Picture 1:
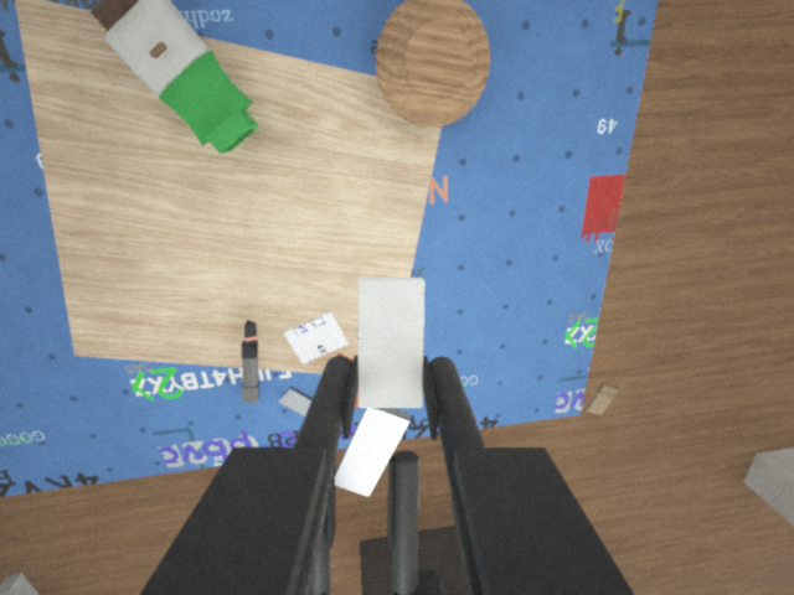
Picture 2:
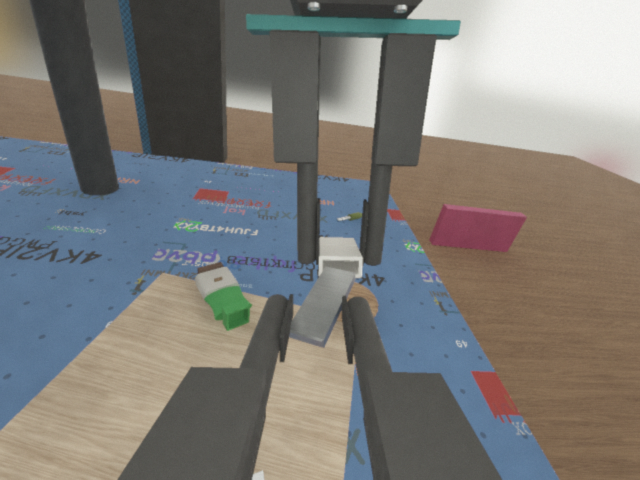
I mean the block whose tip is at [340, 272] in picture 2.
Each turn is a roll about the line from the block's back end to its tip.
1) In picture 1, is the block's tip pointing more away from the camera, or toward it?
toward

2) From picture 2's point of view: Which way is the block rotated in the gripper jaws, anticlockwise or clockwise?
anticlockwise
